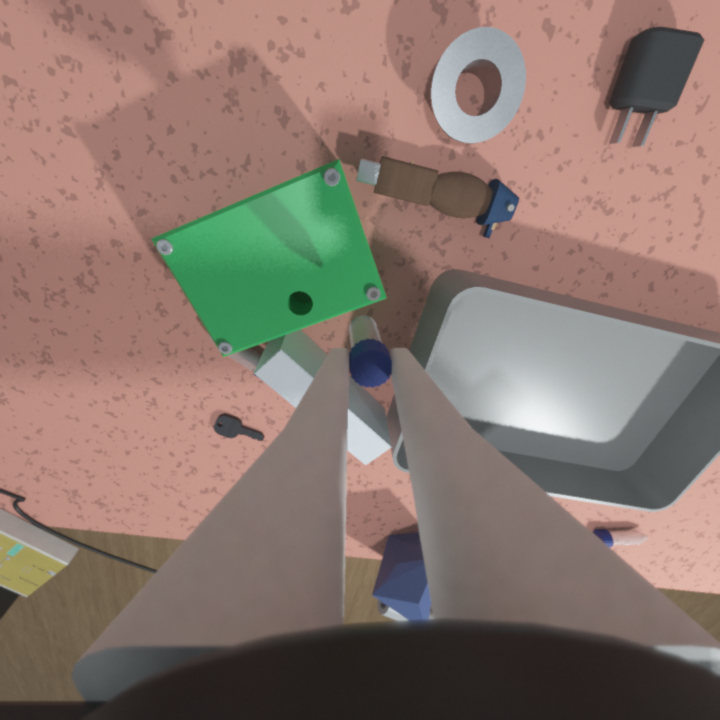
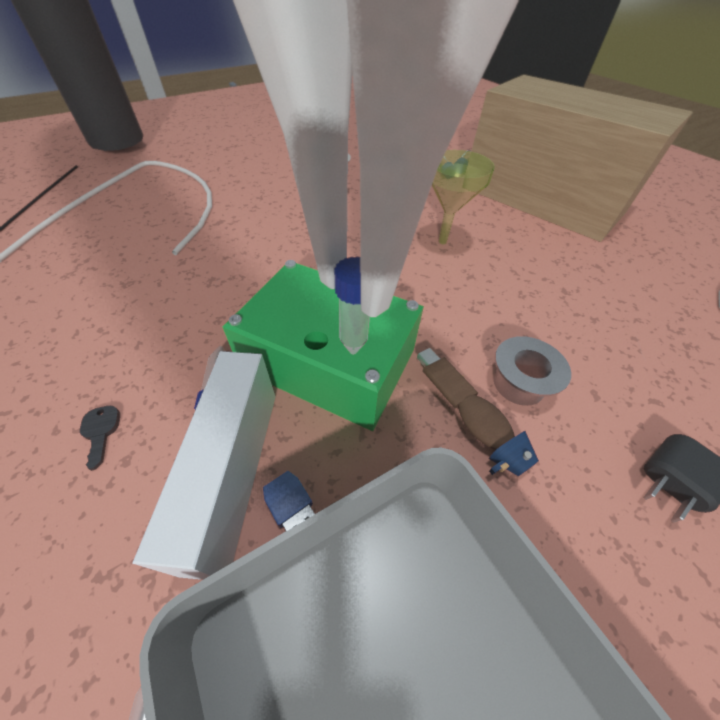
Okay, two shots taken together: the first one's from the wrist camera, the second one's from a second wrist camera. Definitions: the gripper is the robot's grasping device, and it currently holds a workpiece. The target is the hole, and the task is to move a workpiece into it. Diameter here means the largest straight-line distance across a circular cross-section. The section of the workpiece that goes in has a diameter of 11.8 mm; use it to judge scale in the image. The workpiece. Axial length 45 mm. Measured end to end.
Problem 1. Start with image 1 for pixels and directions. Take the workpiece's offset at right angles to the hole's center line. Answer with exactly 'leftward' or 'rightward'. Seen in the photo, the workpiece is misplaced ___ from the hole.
rightward
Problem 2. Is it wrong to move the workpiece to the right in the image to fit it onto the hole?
Yes
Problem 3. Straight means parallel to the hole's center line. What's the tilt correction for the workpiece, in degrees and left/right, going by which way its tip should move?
2° right
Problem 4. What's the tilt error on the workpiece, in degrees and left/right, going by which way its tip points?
2° left
